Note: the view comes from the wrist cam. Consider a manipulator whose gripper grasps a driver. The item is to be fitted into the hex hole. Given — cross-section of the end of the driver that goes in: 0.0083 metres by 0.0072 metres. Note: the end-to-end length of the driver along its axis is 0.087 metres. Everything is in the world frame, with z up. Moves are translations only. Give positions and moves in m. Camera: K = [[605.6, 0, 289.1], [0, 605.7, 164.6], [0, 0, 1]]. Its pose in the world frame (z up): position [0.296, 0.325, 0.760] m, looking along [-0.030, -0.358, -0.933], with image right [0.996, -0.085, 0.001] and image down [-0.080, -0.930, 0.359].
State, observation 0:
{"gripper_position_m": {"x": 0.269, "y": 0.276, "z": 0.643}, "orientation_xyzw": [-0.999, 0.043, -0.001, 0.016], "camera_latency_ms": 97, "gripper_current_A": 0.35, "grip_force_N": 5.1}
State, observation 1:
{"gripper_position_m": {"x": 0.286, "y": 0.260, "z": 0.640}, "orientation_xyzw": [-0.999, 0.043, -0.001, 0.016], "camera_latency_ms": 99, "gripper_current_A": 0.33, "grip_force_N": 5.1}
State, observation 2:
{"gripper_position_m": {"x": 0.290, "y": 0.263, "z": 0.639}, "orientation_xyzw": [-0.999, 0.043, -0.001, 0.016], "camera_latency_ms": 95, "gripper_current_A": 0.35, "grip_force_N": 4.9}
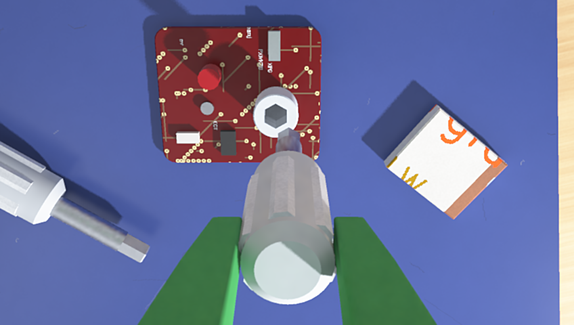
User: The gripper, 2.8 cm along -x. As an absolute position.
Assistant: {"x": 0.262, "y": 0.263, "z": 0.639}

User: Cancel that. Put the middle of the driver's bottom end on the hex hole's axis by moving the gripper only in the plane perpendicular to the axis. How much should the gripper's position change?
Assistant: {"x": -0.004, "y": 0.006, "z": 0.000}

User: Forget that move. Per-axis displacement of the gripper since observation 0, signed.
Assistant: {"x": 0.021, "y": -0.013, "z": -0.004}
